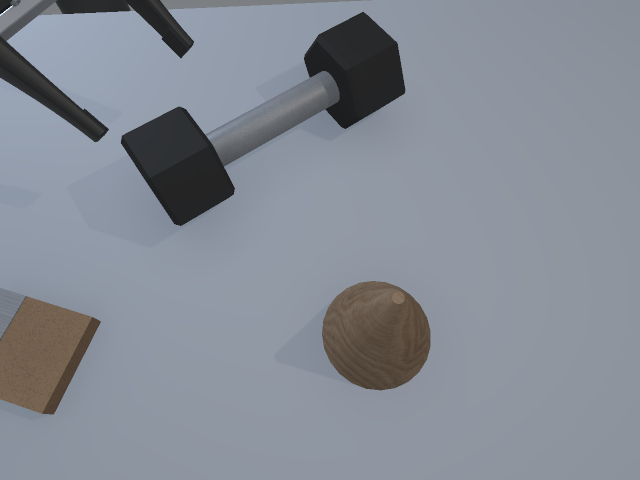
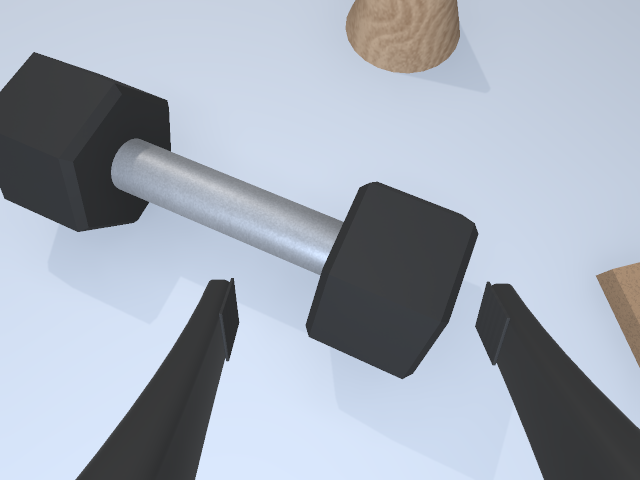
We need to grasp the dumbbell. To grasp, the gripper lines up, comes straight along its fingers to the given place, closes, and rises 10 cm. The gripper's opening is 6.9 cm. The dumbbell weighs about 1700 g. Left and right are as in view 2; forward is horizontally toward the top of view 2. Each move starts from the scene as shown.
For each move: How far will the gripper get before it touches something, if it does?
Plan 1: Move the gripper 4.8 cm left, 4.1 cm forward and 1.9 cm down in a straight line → About 2.7 cm
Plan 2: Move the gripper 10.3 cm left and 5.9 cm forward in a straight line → All the way
